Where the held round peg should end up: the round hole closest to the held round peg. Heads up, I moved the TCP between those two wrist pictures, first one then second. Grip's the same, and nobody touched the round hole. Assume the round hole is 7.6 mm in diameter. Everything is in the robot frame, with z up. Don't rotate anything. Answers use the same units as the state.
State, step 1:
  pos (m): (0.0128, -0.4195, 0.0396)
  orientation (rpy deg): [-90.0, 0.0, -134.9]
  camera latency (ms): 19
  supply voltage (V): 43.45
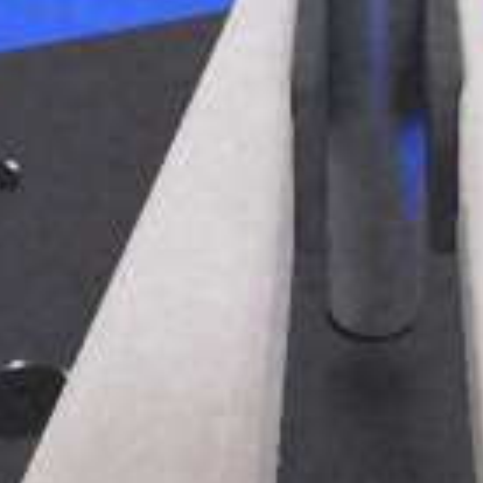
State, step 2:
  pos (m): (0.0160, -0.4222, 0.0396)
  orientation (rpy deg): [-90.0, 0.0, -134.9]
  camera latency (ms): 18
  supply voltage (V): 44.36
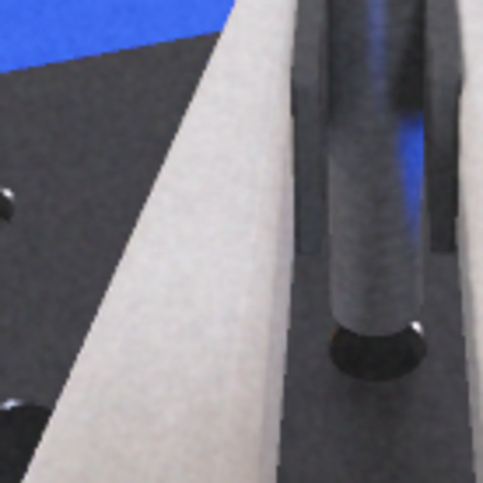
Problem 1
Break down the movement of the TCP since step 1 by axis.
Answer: (0.0032, -0.0027, 0.0000)

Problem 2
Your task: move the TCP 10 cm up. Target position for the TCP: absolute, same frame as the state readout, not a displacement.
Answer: (0.0160, -0.4222, 0.1396)
